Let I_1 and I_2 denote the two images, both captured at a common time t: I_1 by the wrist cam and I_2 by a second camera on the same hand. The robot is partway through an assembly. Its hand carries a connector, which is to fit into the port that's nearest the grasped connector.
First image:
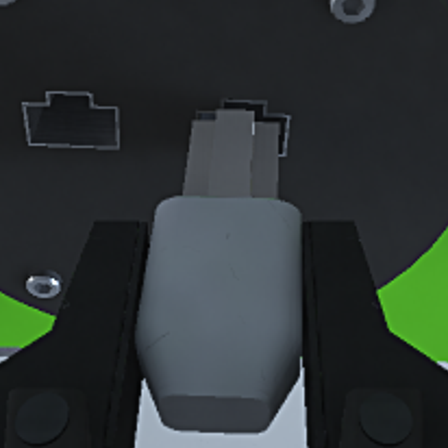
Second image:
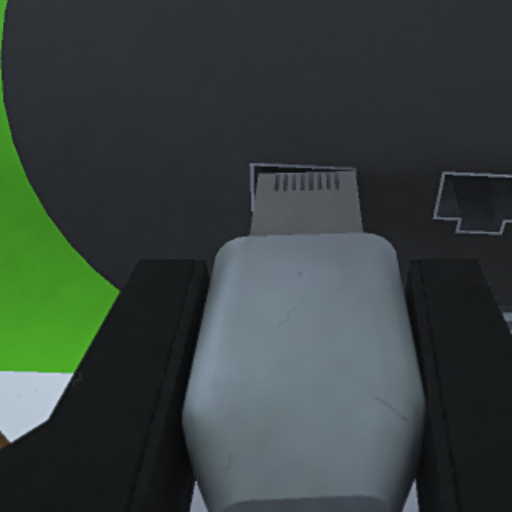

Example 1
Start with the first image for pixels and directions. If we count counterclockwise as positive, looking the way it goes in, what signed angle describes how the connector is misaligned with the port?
3.5°

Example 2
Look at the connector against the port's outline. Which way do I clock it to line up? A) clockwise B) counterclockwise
A

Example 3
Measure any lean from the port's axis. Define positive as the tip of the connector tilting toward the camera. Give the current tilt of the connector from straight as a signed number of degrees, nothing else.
5.3

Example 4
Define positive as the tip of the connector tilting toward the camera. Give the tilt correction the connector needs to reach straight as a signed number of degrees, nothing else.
-5.3

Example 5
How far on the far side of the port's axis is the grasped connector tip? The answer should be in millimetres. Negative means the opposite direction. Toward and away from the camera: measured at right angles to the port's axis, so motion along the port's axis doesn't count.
0.0
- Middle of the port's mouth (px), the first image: x=241, y=134
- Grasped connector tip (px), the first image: x=236, y=136
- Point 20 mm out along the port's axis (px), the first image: x=239, y=249
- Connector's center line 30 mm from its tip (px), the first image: x=220, y=343
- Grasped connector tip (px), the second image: x=307, y=193
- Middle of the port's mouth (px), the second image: x=302, y=189
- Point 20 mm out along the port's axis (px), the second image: x=291, y=328
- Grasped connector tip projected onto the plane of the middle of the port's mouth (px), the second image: x=308, y=190
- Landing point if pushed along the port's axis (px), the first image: x=236, y=133
